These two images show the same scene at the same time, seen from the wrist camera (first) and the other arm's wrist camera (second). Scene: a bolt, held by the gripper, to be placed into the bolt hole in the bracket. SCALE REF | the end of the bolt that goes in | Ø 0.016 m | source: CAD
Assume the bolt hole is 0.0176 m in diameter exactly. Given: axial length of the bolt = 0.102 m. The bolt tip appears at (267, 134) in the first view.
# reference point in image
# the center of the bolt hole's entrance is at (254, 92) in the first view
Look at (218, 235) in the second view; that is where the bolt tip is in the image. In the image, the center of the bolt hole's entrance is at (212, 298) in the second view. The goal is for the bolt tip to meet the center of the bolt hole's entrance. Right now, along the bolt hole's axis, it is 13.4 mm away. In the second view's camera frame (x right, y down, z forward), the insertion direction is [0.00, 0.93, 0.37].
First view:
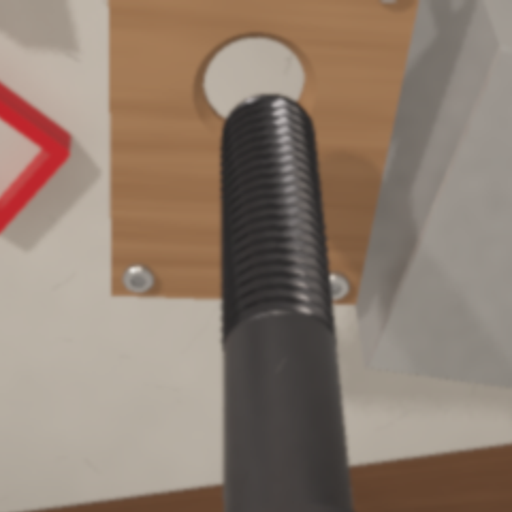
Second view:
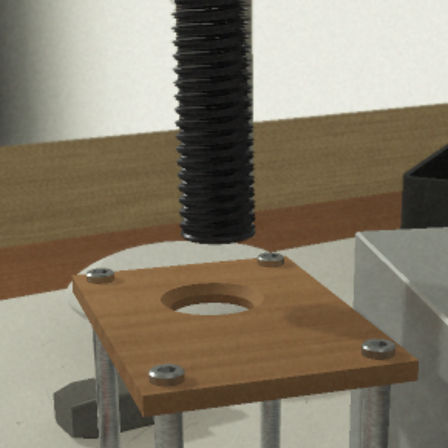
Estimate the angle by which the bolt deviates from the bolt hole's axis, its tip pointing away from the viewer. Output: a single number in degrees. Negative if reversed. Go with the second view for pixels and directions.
0
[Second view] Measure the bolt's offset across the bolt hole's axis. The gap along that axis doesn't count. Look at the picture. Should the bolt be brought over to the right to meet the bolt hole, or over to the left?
left
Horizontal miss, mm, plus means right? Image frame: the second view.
1 mm
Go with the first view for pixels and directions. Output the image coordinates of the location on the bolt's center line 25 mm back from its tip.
(272, 226)
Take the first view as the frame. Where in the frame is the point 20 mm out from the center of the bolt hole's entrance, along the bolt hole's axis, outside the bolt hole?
(259, 157)
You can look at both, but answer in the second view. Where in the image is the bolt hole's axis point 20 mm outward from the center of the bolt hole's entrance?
(210, 204)
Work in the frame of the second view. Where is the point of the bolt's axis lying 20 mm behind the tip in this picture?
(214, 137)
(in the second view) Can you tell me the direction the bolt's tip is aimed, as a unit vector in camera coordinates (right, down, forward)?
[0.02, 0.93, 0.38]
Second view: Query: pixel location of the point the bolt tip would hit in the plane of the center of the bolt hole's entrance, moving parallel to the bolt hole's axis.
(219, 297)
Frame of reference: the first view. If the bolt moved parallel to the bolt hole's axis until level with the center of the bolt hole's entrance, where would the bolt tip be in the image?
(263, 91)
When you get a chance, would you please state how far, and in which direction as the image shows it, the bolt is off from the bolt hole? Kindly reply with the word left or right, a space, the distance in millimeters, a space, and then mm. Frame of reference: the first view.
right 2 mm
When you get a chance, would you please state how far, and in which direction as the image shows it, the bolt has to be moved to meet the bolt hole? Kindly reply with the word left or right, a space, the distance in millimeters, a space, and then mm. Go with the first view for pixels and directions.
left 2 mm
